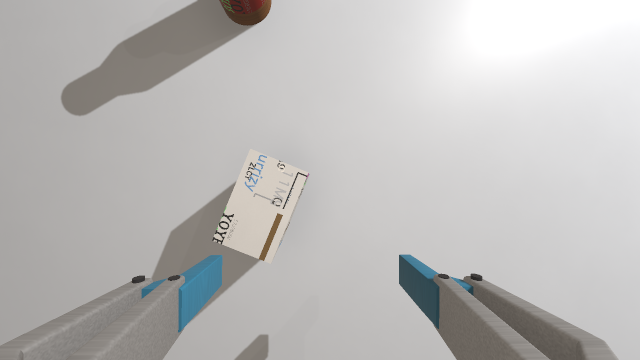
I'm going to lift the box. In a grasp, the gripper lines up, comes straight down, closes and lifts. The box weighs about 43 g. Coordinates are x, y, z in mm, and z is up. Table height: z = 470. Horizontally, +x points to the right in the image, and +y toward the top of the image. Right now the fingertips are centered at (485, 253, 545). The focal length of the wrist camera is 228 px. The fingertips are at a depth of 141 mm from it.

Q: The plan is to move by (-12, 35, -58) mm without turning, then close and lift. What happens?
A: It's held firmly, and lifts cleanly.

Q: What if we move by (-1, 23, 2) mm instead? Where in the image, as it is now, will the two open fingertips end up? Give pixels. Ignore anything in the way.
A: (219, 232) and (399, 232)

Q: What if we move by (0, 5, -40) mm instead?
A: (242, 243) and (379, 242)

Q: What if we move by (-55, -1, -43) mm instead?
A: (172, 250) and (310, 250)

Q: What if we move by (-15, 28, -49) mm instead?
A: (227, 212) and (358, 213)

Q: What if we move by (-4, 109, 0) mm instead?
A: (214, 91) and (391, 95)

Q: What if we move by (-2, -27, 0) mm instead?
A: (218, 314) and (395, 312)

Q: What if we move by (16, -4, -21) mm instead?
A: (256, 263) and (409, 263)

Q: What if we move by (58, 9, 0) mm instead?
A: (316, 254) and (488, 253)
